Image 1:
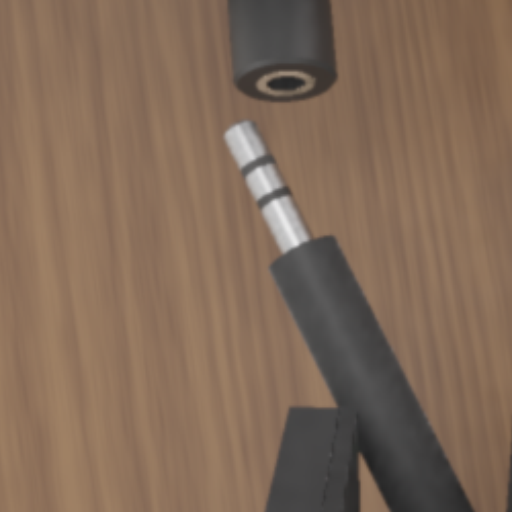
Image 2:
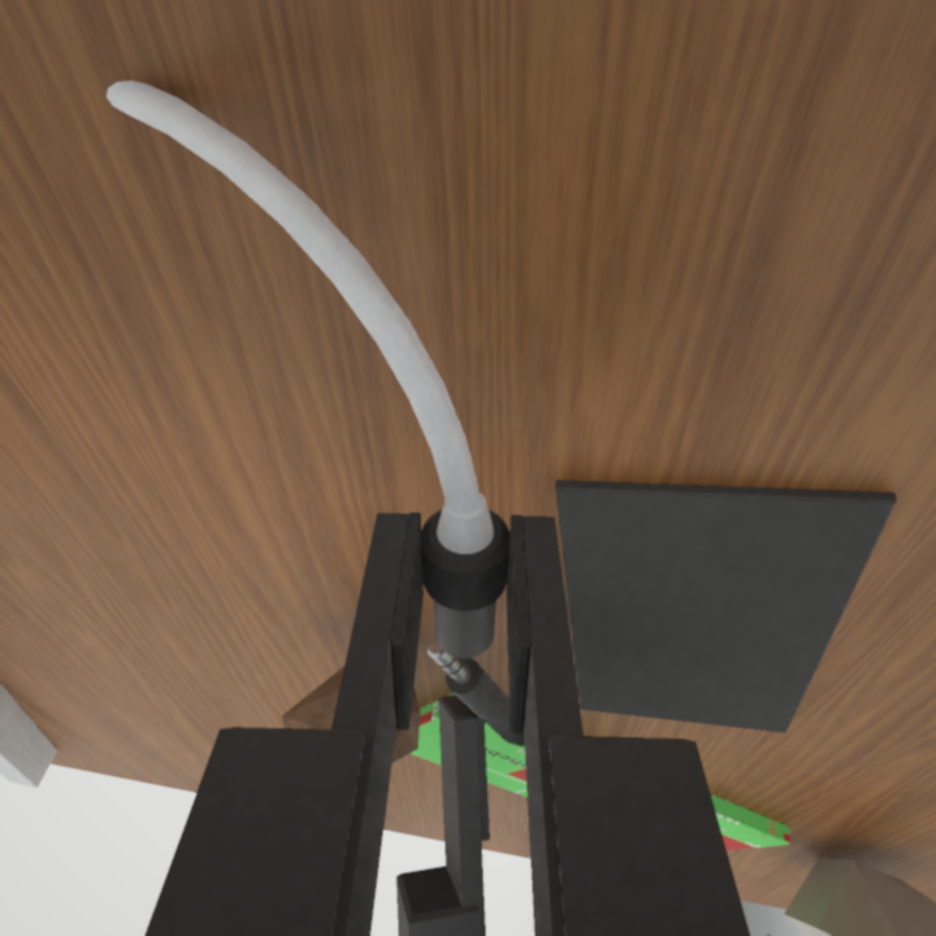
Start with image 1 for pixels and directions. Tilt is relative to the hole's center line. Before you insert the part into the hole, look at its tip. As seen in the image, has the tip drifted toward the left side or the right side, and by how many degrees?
The left side, 21.7 degrees

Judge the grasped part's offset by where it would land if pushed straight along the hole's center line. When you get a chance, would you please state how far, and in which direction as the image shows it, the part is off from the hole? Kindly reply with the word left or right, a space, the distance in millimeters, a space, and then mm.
left 5 mm

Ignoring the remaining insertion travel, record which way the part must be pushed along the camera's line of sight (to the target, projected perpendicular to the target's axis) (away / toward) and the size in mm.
Toward, 1 mm
